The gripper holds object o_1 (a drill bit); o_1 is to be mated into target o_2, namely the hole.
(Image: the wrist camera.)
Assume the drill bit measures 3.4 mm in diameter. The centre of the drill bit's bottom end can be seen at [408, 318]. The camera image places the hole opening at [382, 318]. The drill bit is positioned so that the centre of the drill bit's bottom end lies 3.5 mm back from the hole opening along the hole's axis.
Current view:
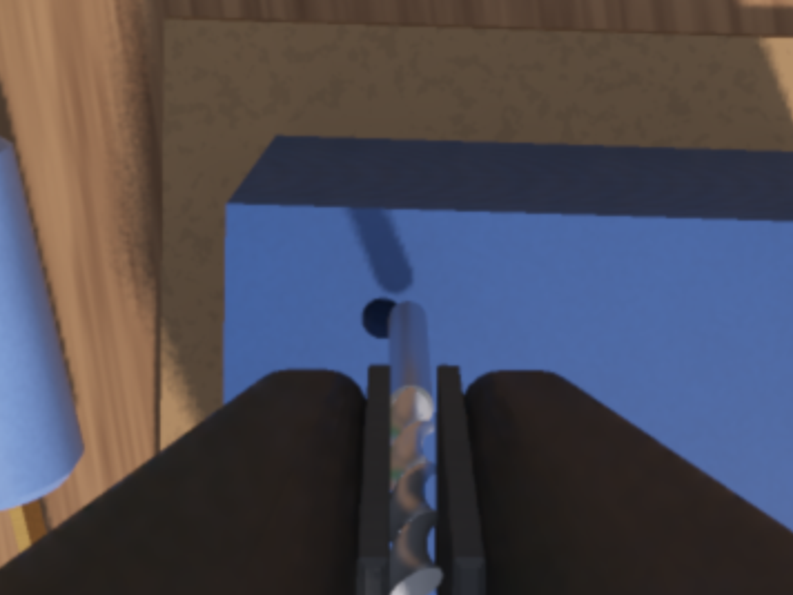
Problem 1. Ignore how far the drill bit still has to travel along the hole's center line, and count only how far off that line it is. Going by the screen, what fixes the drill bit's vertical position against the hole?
Bring it lower
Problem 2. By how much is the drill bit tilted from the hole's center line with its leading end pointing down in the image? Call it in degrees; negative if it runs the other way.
0
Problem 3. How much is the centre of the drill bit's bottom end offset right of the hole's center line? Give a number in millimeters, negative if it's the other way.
+2.4
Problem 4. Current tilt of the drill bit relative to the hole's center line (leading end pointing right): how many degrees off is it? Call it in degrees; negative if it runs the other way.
-2
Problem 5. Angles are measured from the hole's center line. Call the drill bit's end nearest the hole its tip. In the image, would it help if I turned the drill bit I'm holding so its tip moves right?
Yes
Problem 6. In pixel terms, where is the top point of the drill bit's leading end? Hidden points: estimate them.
[408, 300]
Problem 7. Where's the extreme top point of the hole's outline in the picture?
[382, 297]
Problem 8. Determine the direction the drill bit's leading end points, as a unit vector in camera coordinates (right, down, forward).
[-0.02, -0.14, 0.99]
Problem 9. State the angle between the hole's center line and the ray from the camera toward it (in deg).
15
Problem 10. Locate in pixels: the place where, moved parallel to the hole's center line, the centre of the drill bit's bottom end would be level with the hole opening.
[409, 308]
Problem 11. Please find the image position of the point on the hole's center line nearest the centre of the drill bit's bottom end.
[381, 328]
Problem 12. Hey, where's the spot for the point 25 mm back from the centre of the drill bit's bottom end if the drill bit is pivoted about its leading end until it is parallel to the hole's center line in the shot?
[399, 405]
